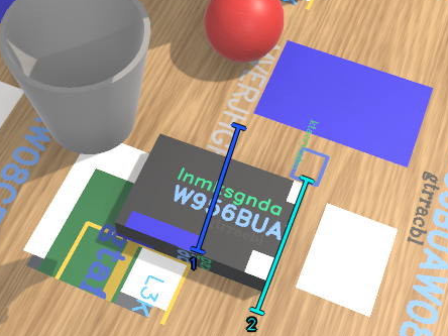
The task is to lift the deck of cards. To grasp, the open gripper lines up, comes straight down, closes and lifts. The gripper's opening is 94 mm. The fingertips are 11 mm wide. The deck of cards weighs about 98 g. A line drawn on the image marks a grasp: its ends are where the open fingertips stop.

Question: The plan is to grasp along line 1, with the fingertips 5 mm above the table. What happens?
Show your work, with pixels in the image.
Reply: Open fingertips: (197, 250) and (238, 126)
Way in: a finger hits the deck of cards at (190, 239).
Answer: A finger hits the deck of cards on the way in.
